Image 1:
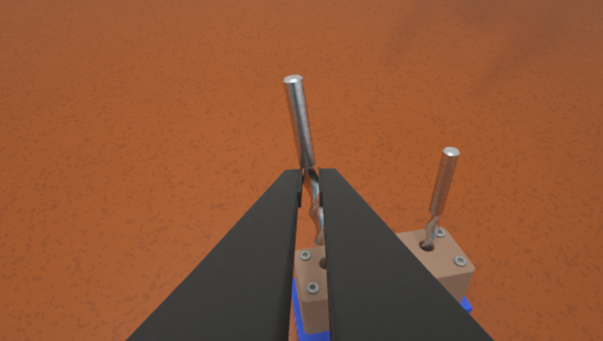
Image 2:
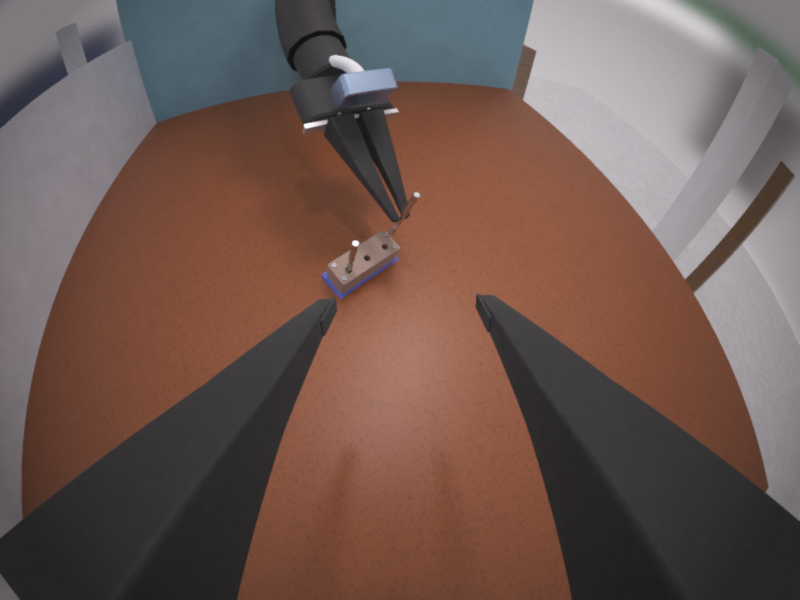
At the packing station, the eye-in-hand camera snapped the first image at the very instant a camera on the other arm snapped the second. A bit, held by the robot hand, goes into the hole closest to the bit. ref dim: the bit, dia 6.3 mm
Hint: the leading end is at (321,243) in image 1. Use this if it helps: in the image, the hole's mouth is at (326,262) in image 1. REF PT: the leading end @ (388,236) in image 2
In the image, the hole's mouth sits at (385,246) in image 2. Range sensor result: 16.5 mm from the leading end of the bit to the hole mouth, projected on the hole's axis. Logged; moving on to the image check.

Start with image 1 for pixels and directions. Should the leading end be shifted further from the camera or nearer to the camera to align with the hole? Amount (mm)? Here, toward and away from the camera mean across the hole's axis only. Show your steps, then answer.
Image 1: leading end at (321,243), hole at (326,262)
Image 2: leading end at (388,236), hole at (385,246)
Let g be the gap along the axis, d the offset away from image 1's camera, and s the offset to the right in image 1
s ≈ -2.0 mm
In image 1 it looks 8.2 mm out along the axis: 0.63 g + 0.78 d + 0.01 s = 8.2
In image 2 it looks 11.8 mm out along the axis: 0.54 g - 0.57 d - 0.62 s = 11.8
Solving: g = 16.6 mm, d = -2.8 mm
=> Further, 2.8 mm
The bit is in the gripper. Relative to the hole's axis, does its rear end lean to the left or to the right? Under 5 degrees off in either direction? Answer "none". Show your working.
Leading end at (321,243)
50 mm back along its center line: (303,139)
If it were straight, that would be at (320,141)
The difference has a component of 16.9 px to the left
At about 2.91 px/mm, that's 16.9 / 2.91 = 5.8 mm
Its rear end leans asin(5.8 / 50) = 7° that way, so its leading end points to the right
=> Left
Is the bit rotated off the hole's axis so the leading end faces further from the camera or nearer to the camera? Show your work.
Leading end at (321,243)
50 mm back along its center line: (303,139)
If it were straight, that would be at (320,141)
The difference has a component of 3.0 px further from the camera
At about 1.44 px/mm, that's 3.0 / 1.44 = 2.1 mm
Its rear end leans asin(2.1 / 50) = 2° that way, so its leading end points nearer to the camera
=> Nearer
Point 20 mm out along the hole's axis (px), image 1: (326,232)
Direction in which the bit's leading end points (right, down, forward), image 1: [0.15, 0.84, 0.53]
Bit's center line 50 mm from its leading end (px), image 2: (407,208)
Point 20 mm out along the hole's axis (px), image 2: (389,237)
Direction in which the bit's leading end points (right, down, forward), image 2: [-0.37, 0.36, 0.86]
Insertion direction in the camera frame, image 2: [-0.25, 0.35, 0.90]
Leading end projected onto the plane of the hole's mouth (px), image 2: (385,244)
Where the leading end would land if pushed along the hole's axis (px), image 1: (321,267)
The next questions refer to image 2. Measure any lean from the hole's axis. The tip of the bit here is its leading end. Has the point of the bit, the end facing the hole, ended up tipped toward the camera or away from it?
Toward the camera
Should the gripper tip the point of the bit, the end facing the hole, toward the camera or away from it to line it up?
Away from it
